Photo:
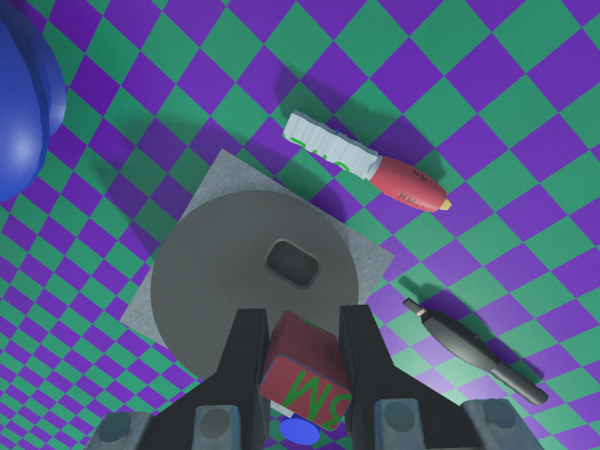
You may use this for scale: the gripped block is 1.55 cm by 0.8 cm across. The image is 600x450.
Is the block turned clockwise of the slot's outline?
No.

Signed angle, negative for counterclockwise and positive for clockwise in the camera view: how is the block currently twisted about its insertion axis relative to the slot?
-3°

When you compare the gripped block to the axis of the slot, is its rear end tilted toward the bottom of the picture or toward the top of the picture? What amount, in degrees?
3 degrees up

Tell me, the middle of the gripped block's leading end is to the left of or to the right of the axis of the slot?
Right

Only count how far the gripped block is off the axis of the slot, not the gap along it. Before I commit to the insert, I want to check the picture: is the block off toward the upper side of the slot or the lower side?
It's off toward the lower side in the picture.

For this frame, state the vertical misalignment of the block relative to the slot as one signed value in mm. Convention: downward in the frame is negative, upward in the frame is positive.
-5.0 mm

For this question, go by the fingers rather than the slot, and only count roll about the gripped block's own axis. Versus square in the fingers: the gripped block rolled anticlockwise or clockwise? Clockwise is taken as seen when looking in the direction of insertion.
Clockwise
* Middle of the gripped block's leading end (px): (304, 336)
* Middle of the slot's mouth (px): (292, 264)
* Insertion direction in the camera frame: [-0.02, -0.09, 1.00]
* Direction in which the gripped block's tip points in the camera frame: [0.00, -0.03, 1.00]
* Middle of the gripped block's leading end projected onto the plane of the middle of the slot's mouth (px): (299, 276)
